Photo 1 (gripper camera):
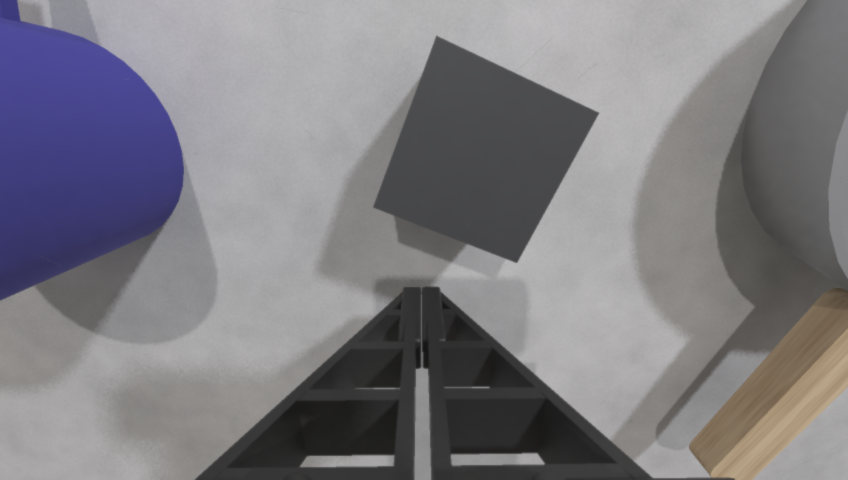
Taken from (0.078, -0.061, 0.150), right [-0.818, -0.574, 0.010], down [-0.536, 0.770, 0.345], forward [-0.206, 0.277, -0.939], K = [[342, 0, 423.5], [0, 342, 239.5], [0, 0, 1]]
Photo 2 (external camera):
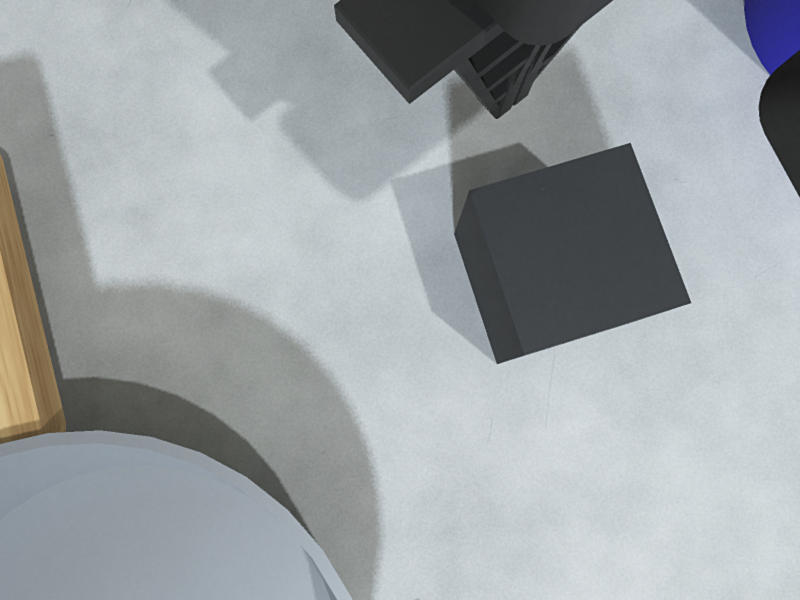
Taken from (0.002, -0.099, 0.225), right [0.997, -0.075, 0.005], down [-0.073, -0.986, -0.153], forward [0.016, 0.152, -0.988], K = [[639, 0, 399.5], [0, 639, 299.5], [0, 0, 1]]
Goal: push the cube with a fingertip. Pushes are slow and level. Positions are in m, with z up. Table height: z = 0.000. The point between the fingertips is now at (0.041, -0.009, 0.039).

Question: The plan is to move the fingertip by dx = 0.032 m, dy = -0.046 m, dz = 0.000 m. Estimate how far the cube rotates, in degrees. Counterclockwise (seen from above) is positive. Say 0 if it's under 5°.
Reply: -25

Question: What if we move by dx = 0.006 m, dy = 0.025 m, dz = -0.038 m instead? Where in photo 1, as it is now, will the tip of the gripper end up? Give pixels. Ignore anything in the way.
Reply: (381, 290)

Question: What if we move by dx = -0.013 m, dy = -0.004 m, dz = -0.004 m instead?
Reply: (454, 303)

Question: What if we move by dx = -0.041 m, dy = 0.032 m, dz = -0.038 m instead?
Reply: (450, 345)

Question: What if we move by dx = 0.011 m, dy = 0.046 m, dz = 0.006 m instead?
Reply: (328, 378)

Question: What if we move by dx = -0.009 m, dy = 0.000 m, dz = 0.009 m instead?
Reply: (442, 324)
